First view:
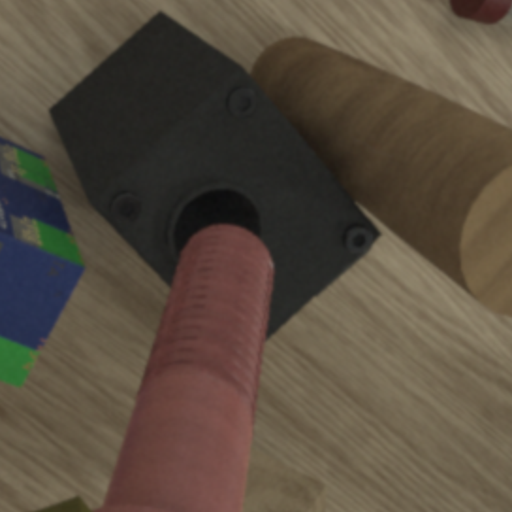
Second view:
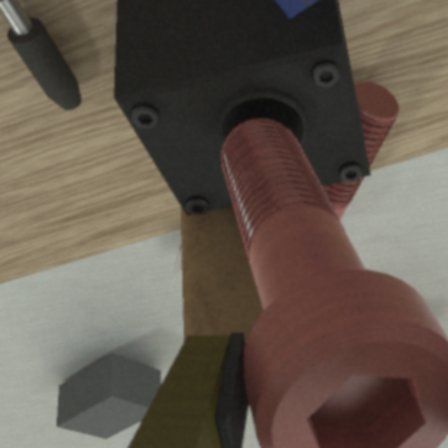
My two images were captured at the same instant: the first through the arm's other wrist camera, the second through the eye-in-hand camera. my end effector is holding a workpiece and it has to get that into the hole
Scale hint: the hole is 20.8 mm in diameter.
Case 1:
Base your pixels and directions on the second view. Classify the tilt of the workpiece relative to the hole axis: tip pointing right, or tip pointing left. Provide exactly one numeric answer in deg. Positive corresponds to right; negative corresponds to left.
-7

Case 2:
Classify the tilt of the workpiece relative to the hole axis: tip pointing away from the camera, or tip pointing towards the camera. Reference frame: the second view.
Away

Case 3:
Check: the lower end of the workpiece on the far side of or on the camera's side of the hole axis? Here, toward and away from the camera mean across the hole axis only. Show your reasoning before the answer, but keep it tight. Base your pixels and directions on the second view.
The second view: tip at (260, 157), hole at (263, 130)
The first view: tip at (227, 264), hole at (217, 232)
Let g be the gap along the axis, d the offset away from the second view's camera, and s the offset to the right in the second view
s ≈ -1.4 mm
In the second view it looks 6.2 mm out along the axis: 0.69 g + 0.72 d = 6.2
In the first view it looks -2.5 mm across the axis (right is positive): 0.99 d + 0.13 s = -2.5
Solving: g = 11.4 mm, d = -2.3 mm
Final answer: Camera's side

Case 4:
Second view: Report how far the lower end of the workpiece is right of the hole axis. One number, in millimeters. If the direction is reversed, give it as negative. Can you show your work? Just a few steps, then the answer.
Tip at (260, 157), hole at (263, 130)
Gap along the axis ≈ 11.4 mm
Pushed straight in, it lands at (257, 123)
Its miss has a component of 5.3 px left
Scale that way ≈ 3.94 px/mm
Offset = 5.3 / 3.94 = 1.3 mm
Final answer: -1.3

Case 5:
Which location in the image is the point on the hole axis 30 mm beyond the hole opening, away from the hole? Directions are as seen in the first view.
(264, 295)

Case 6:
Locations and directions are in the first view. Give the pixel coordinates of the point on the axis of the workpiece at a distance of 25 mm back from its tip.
(211, 333)

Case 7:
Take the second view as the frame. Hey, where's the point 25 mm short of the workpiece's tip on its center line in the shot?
(278, 199)

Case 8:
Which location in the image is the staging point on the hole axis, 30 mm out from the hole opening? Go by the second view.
(272, 222)

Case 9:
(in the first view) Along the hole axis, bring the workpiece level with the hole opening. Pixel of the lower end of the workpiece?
(211, 242)

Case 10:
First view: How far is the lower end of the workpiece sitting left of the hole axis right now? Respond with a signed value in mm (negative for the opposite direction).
1.4
